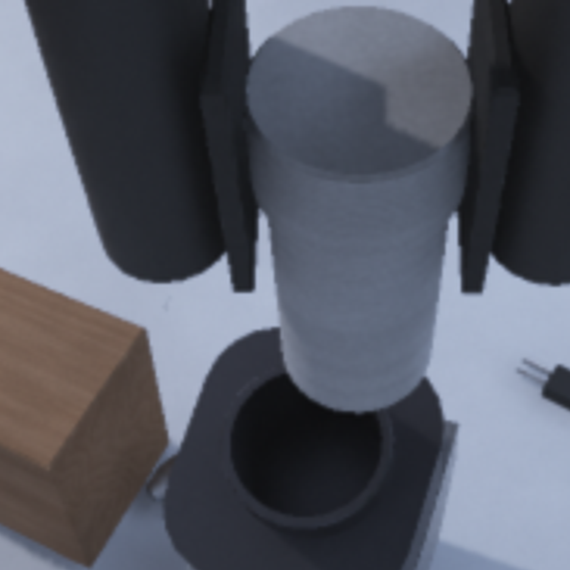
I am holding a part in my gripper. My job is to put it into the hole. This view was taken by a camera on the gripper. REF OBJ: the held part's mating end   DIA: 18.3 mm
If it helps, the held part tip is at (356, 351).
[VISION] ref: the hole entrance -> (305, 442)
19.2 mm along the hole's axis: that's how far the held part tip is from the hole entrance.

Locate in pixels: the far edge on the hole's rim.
(285, 372)
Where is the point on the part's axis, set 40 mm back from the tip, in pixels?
(358, 151)
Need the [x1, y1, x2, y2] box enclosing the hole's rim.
[230, 369, 381, 516]
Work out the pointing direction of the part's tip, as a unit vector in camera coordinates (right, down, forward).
[0.03, 0.58, 0.82]
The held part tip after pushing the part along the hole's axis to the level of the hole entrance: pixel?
(365, 395)
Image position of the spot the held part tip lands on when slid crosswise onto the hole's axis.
(289, 403)
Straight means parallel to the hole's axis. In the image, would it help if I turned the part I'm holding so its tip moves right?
Yes
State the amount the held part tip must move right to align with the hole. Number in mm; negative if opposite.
-9.8
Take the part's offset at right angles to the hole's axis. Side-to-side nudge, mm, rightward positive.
-9.8 mm
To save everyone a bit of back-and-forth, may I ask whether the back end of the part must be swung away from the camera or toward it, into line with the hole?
Toward
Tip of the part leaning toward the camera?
Yes
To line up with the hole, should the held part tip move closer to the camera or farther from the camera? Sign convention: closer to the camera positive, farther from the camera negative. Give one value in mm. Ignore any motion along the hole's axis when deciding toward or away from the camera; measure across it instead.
4.0
